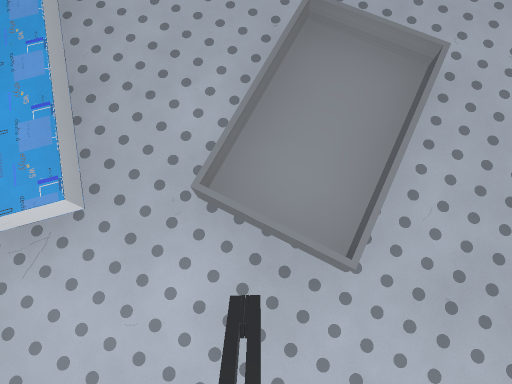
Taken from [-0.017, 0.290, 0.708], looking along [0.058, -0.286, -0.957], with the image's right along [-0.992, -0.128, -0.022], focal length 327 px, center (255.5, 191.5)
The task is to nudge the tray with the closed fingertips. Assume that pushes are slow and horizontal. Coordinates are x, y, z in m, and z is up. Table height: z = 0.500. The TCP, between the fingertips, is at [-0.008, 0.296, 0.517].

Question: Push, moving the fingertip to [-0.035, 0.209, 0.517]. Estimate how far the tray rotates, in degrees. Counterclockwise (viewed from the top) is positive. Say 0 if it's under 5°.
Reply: 0

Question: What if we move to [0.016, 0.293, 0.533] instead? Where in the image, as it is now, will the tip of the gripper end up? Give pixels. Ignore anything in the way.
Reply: [198, 290]
